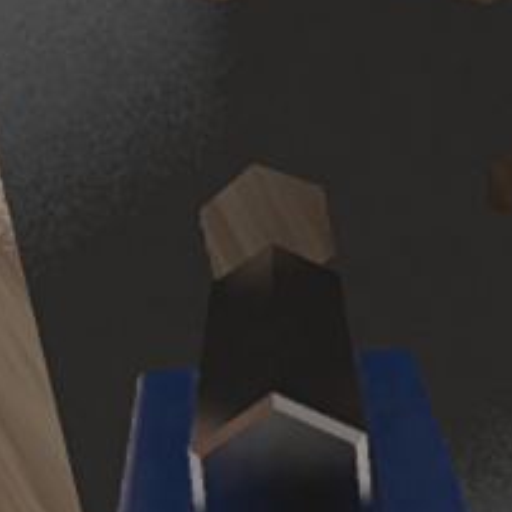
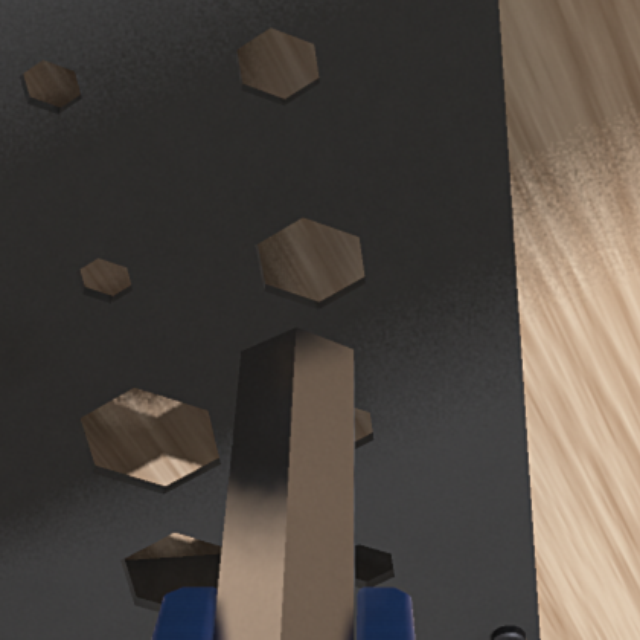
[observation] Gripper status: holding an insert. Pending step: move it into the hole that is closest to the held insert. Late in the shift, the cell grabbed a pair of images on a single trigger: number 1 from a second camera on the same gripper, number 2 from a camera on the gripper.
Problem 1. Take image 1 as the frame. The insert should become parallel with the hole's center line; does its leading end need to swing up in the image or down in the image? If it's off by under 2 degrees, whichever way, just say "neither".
Up
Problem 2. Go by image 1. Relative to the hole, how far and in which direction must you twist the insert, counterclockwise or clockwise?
Twist it 6° counterclockwise.
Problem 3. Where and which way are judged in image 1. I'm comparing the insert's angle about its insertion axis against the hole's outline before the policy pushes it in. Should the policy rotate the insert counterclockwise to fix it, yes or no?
Yes.
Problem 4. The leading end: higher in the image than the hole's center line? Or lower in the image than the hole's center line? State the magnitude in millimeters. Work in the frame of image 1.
3 mm lower
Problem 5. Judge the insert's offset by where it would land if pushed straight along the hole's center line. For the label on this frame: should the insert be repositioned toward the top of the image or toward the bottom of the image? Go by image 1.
Top
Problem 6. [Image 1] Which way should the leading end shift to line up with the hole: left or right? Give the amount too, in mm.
1 mm left
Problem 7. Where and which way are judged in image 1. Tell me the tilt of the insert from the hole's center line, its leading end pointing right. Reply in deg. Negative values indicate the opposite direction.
1
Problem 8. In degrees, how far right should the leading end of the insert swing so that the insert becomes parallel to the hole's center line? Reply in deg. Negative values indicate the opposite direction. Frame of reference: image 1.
-1
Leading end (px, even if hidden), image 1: (278, 314)
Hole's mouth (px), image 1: (267, 234)
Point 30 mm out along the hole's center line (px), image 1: (274, 297)
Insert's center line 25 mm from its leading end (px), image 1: (279, 368)
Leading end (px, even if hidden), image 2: (298, 368)
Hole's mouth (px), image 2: (311, 264)
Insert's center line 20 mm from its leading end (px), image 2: (292, 504)
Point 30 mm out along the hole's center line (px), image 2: (299, 427)
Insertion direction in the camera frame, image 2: [0.00, -0.52, 0.86]
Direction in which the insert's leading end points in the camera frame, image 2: [-0.02, -0.56, 0.83]
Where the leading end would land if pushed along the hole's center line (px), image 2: (308, 245)
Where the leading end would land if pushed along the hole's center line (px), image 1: (273, 262)
